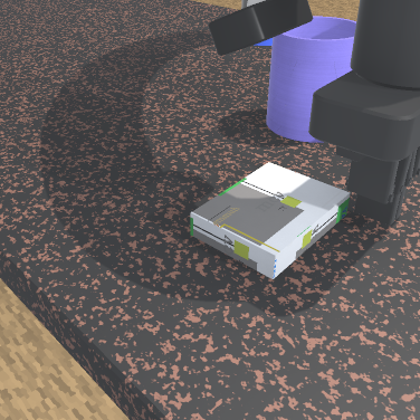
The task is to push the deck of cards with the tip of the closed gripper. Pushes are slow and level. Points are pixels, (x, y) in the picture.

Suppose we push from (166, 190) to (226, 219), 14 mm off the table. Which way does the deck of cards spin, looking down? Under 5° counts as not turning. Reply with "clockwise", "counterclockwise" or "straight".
counterclockwise
